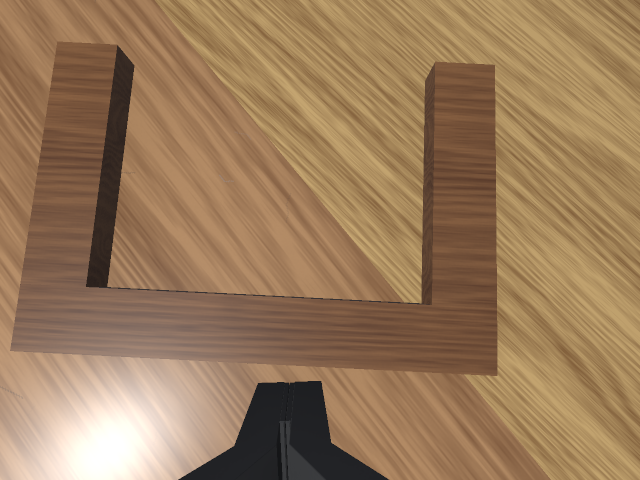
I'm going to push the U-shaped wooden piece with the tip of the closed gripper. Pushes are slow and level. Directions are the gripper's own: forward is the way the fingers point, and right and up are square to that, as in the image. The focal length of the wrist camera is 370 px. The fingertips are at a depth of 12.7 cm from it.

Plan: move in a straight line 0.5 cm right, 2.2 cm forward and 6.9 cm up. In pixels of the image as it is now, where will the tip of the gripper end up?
[300, 204]

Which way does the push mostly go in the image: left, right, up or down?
up

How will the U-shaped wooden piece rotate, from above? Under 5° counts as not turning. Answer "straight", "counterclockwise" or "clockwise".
counterclockwise

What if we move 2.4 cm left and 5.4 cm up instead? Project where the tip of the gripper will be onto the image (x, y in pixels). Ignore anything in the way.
[206, 257]

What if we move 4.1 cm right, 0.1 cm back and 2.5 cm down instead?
[409, 469]
